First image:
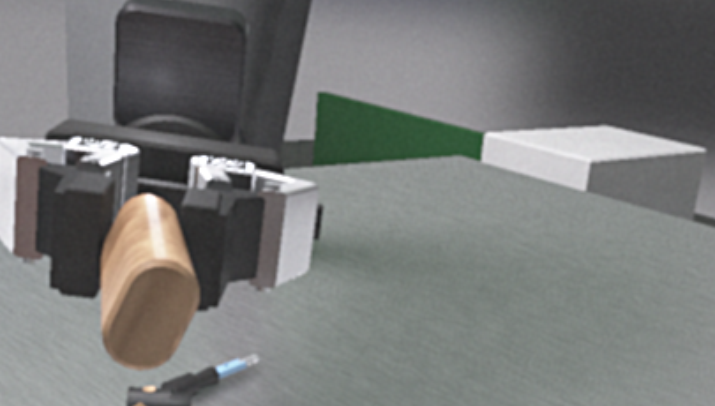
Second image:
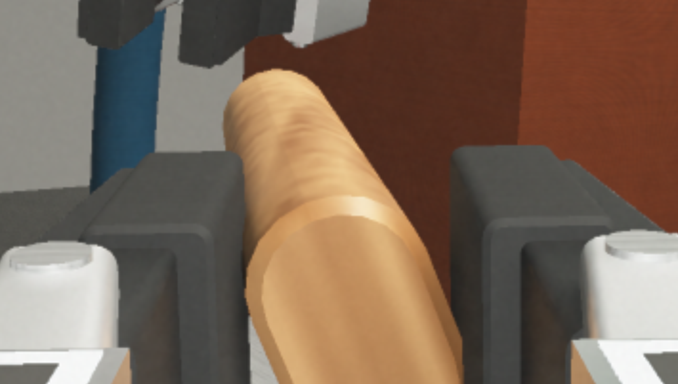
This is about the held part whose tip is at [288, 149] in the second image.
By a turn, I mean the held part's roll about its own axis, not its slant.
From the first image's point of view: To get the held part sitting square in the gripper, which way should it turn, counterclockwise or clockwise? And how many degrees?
counterclockwise, 20 deg

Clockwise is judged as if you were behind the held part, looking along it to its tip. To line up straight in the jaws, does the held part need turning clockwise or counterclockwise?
clockwise
